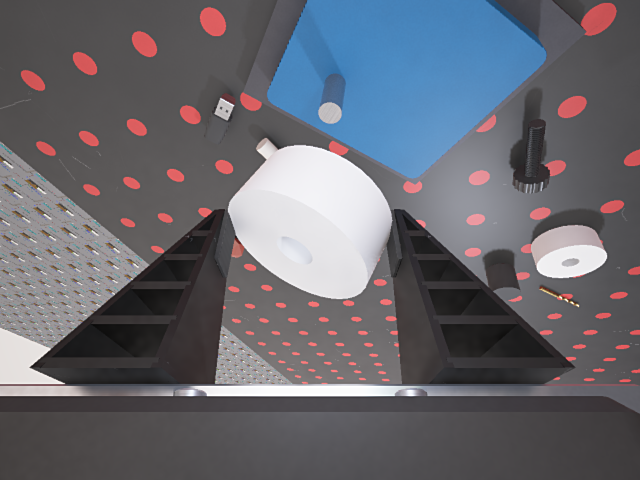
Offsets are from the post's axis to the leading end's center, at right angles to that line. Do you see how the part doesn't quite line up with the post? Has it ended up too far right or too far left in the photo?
It's ended up too far right.
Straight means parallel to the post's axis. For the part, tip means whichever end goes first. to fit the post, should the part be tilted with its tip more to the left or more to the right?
left
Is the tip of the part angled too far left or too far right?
Too far right
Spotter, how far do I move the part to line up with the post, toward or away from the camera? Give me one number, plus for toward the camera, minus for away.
-9.0 mm
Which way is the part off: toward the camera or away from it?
Toward the camera, 9.0 mm.
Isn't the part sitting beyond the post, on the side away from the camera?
No
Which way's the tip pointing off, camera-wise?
Toward the camera.
